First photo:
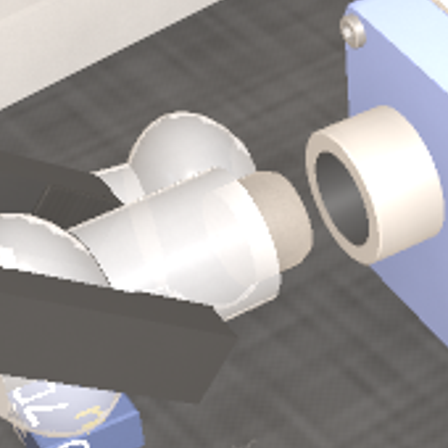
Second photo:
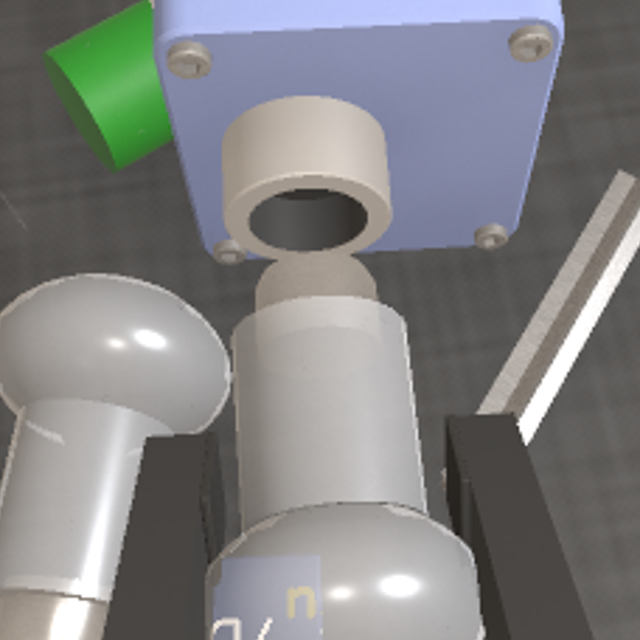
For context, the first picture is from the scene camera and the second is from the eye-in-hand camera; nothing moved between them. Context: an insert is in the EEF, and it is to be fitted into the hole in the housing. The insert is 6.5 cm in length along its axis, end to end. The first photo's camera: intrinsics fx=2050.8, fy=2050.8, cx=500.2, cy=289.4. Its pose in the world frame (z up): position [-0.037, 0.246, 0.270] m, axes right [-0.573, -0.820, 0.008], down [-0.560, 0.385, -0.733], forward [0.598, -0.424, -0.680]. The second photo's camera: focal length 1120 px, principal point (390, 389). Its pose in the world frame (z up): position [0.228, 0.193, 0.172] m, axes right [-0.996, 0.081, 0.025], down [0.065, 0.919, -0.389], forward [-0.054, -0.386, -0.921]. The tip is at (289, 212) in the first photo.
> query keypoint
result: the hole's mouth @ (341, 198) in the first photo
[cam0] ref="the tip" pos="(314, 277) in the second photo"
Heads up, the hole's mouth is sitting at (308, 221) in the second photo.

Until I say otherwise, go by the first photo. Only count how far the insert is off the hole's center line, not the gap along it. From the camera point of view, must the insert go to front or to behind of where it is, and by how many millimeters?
To behind, 2 mm

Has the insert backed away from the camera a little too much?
No

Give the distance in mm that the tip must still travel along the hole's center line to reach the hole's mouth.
12 mm

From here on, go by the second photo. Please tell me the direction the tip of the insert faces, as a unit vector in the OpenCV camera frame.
[-0.10, -0.92, 0.38]

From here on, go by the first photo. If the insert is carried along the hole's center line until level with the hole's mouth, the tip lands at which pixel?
(342, 190)

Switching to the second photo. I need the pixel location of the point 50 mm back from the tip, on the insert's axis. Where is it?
(340, 586)

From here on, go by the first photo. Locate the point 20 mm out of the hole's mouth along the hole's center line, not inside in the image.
(252, 237)

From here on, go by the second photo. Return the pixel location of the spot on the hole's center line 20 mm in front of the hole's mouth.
(315, 330)

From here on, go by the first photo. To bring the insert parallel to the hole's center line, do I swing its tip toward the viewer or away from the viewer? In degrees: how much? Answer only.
toward, 1 degree

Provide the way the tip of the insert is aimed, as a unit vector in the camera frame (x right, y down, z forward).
[0.81, -0.40, 0.44]

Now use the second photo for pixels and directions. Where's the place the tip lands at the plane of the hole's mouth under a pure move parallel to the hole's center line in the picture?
(310, 213)

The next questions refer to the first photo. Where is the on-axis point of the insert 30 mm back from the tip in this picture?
(150, 274)
